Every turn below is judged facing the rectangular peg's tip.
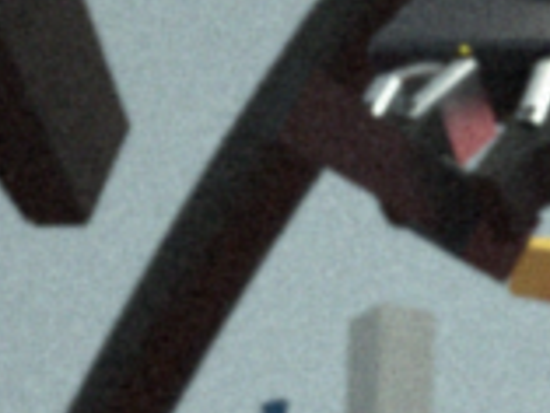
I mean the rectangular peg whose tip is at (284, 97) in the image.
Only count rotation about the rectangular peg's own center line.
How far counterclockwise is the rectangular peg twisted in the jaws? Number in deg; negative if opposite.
-19

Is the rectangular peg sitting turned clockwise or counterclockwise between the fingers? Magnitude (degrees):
19° clockwise
